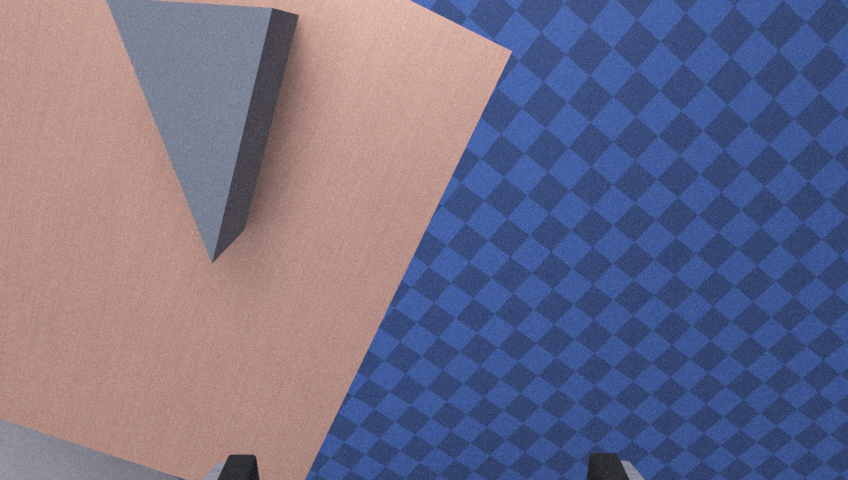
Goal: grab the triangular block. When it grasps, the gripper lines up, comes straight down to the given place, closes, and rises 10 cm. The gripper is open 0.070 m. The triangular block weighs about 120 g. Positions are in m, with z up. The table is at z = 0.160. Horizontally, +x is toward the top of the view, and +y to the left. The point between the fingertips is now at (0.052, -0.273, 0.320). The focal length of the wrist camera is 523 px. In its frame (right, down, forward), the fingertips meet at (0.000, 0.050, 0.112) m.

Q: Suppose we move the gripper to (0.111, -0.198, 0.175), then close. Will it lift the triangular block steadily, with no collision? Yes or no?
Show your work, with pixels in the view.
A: Open fingertips: (168, 110) and (330, 110)
Their height above the table: 0.015 m
Way in: clear.
The fingers overlap it by 0.028 m from their tips.
Width at the pads: 0.036 m
Once gripped, the pads press on it about 15° from head-on.
Weight: about 120 g
Center of mass: (218, 94), 0.007 m horizontally from the middle of where it's gripped
The pads can hold that.
Answer: Yes

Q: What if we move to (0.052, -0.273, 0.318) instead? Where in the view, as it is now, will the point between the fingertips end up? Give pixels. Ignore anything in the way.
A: (424, 461)

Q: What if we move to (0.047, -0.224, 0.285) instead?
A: (250, 390)
